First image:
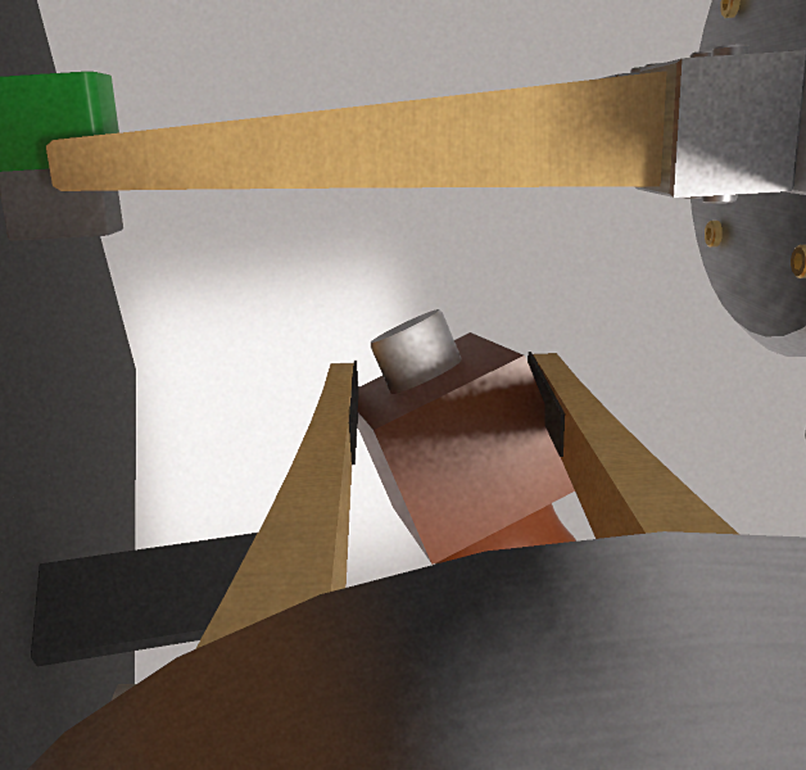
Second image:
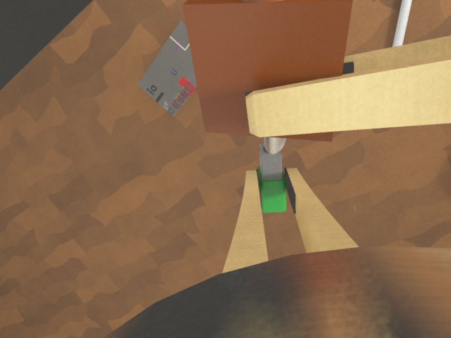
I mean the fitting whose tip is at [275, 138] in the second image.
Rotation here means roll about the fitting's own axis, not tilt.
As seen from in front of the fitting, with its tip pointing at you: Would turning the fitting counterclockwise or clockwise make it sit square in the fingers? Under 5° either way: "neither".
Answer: Clockwise
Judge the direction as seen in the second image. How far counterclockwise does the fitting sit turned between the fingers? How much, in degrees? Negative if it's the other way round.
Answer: -14
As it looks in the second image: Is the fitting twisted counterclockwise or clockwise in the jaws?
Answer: Clockwise
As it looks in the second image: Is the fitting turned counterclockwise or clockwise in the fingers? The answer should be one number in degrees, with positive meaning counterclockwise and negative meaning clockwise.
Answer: -14
